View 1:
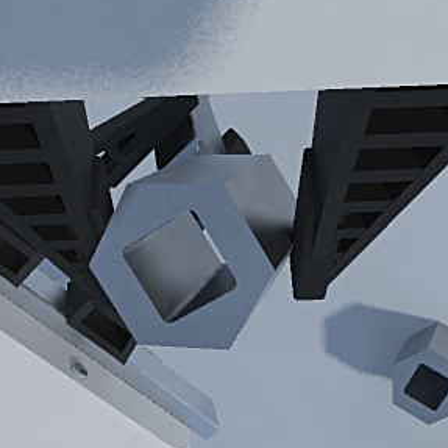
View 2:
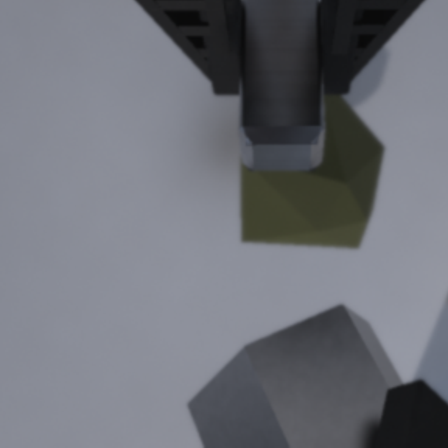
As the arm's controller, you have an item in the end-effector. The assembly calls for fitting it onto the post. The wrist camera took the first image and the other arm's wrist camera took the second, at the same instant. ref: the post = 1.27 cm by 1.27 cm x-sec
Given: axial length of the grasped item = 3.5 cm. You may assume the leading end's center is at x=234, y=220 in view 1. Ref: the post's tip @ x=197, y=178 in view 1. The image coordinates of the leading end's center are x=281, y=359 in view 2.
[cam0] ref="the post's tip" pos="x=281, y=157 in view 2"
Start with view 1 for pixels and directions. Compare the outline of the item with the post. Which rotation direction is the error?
Clockwise
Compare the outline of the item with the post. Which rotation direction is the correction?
Counterclockwise
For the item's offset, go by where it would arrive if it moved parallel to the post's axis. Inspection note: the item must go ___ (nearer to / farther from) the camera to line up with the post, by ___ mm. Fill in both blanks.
Farther from, 2.5 mm
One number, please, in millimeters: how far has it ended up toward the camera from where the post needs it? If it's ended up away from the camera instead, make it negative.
+2.5 mm
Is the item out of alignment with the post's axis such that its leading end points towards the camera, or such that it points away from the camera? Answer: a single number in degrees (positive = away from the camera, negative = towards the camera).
21
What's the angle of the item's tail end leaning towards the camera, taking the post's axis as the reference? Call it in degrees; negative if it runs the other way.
21
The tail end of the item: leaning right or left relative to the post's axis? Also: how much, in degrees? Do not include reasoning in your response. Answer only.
17° left
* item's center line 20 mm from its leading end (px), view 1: x=206, y=244
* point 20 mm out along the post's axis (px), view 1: x=207, y=219
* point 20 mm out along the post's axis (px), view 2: x=282, y=289
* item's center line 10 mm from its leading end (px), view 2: x=315, y=429
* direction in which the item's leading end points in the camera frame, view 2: [-0.44, -0.71, 0.55]
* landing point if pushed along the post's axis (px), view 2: x=280, y=173
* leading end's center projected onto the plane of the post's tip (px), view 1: x=216, y=161
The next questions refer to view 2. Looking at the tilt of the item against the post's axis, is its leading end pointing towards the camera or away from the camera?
away
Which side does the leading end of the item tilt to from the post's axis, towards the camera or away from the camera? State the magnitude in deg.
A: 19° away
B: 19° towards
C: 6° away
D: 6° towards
C
